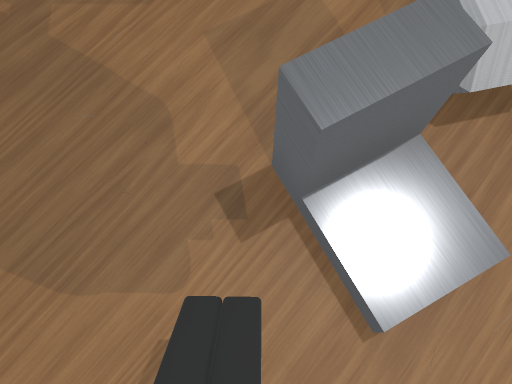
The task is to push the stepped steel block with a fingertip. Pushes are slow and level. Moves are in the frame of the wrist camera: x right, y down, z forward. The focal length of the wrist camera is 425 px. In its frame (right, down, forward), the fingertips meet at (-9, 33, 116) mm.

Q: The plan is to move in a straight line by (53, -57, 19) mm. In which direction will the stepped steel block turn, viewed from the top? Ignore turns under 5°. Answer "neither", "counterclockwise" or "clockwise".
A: clockwise

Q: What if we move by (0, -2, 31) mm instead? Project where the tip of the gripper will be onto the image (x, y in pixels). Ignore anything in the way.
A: (230, 281)

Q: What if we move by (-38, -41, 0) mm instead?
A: (82, 161)

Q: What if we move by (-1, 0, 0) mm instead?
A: (219, 313)
